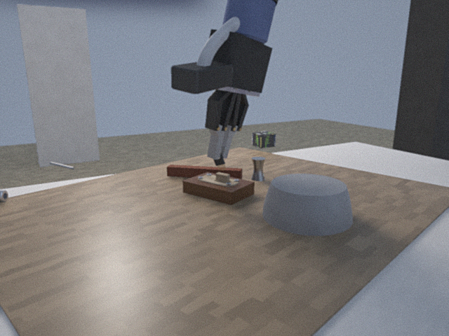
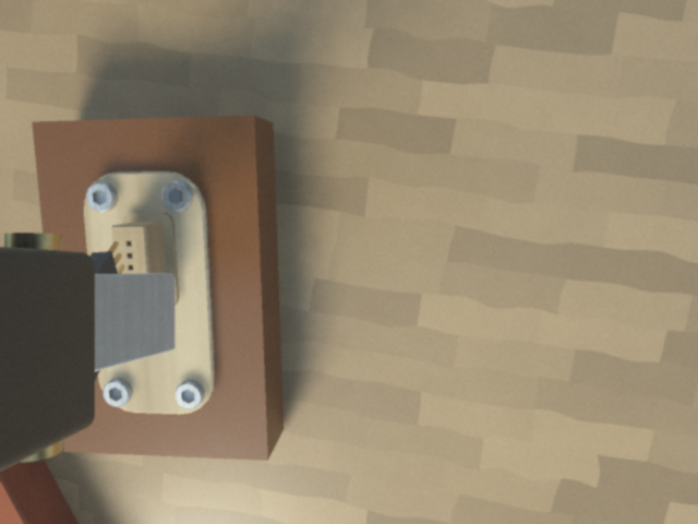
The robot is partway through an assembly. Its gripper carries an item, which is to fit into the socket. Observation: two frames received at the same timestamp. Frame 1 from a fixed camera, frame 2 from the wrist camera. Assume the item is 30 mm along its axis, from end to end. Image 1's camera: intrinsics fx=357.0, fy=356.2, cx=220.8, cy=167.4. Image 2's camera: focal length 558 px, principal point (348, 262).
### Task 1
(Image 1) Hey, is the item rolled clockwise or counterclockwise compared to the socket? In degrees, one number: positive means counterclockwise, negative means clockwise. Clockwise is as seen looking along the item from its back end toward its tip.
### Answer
2
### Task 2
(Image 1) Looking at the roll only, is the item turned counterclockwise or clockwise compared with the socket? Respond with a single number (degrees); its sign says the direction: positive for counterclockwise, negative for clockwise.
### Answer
2
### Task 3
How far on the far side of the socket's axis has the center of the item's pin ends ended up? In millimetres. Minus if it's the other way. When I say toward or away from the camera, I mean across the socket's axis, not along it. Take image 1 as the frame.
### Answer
-1.7
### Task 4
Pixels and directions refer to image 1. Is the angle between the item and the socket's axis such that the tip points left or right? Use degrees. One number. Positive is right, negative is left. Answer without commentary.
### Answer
21
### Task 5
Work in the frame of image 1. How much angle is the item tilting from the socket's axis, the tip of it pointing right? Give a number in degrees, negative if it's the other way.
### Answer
21
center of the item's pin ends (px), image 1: (222, 170)
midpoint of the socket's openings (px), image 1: (222, 173)
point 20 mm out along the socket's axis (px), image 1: (222, 158)
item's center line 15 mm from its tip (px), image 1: (218, 159)
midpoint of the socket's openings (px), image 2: (130, 267)
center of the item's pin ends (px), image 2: (122, 266)
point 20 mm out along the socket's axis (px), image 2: (73, 285)
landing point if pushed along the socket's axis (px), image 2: (136, 262)
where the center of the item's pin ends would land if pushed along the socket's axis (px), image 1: (222, 174)
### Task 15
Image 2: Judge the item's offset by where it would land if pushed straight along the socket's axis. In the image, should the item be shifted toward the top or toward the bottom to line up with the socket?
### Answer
Toward the bottom
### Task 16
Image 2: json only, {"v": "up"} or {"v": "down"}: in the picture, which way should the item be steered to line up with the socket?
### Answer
{"v": "down"}
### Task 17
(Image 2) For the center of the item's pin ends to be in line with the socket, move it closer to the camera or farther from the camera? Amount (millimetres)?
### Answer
farther, 1.6 mm
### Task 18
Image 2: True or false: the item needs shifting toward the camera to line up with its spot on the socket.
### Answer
False
